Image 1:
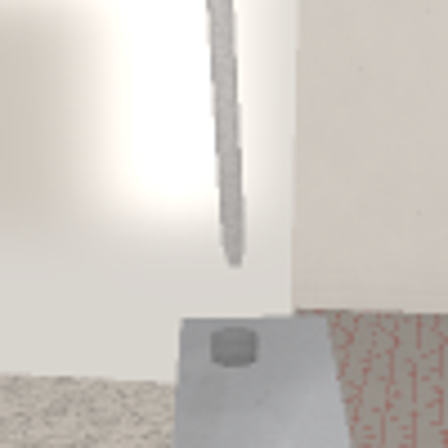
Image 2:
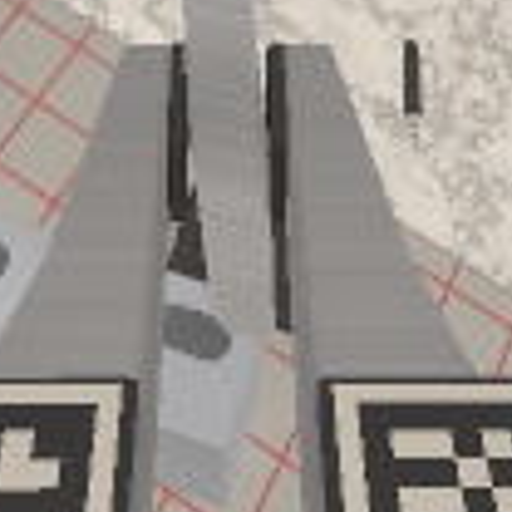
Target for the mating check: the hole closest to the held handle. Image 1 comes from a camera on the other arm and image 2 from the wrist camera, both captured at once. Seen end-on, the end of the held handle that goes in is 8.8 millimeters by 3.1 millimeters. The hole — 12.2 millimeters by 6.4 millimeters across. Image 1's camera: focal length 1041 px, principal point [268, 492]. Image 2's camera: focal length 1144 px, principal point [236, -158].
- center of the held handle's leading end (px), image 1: [234, 259]
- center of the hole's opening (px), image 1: [234, 346]
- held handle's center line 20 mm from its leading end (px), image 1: [226, 109]
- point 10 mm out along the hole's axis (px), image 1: [233, 275]
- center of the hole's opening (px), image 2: [192, 331]
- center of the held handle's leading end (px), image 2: [244, 330]
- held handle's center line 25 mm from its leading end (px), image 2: [237, 250]
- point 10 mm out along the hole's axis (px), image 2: [190, 307]
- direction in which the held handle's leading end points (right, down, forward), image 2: [0.04, 0.70, 0.71]
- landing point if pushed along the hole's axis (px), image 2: [243, 351]
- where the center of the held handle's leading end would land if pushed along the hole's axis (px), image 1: [235, 320]
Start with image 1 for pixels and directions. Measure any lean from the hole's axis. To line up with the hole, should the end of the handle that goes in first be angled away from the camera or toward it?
toward
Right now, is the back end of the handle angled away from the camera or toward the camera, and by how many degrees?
Toward the camera, 3 degrees
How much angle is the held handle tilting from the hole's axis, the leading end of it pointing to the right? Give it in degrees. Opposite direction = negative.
2
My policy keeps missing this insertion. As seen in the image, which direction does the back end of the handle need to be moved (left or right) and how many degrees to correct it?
Right, 2 degrees
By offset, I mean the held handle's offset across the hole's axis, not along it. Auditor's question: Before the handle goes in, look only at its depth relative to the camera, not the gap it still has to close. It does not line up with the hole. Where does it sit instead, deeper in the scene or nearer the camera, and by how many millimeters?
Deeper in the scene, 8.1 mm
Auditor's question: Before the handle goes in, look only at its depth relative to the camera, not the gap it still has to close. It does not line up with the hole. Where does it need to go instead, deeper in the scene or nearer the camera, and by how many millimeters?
Nearer the camera, 8.1 mm
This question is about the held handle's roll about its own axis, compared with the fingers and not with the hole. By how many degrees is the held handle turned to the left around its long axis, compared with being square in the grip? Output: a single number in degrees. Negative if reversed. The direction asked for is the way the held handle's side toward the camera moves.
18
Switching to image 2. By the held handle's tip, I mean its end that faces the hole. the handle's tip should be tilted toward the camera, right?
no
